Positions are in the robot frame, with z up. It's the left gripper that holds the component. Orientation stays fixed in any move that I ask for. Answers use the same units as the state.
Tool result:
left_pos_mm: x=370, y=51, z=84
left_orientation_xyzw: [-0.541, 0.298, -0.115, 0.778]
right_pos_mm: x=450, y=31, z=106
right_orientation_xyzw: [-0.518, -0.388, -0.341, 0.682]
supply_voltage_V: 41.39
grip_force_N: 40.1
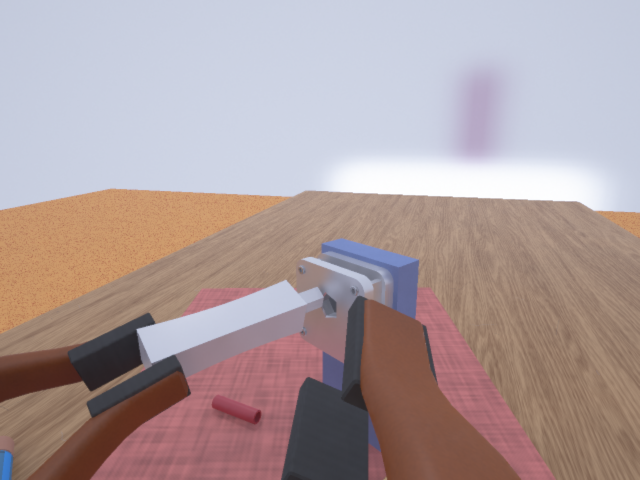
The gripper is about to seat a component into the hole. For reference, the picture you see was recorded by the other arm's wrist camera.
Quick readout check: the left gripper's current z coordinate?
84
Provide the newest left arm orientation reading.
[-0.541, 0.298, -0.115, 0.778]
